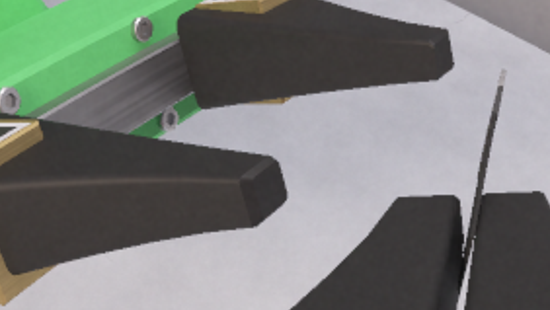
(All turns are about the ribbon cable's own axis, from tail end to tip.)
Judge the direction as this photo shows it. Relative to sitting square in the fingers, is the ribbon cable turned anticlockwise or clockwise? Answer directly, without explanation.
Clockwise
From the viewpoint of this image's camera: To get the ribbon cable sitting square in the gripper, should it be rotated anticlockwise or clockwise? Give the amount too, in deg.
Anticlockwise, 16°
